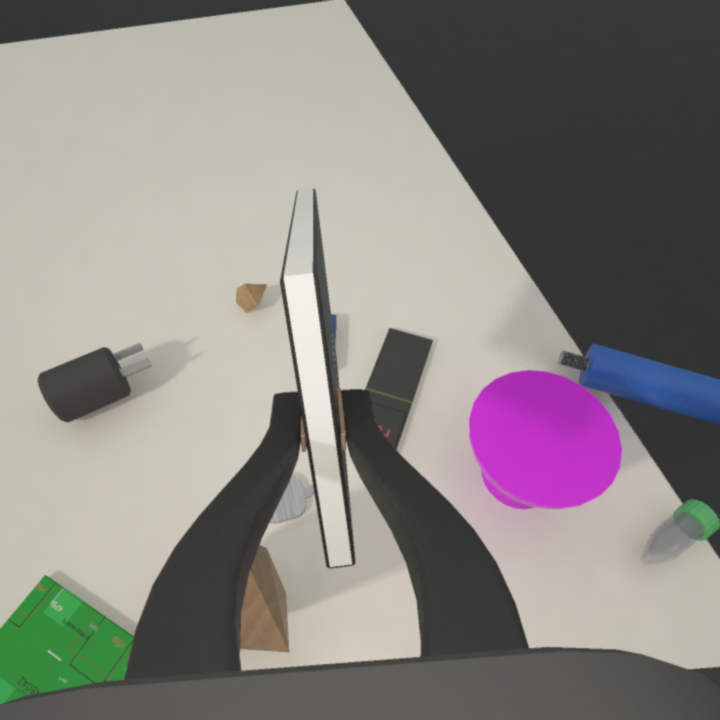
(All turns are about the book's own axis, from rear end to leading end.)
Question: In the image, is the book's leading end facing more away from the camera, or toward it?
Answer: Away

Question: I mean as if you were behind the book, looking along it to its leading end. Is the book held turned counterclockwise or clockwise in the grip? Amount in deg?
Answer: Counterclockwise, 5°

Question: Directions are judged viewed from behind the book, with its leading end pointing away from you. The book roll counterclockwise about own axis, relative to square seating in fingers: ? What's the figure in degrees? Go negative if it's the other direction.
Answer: 5
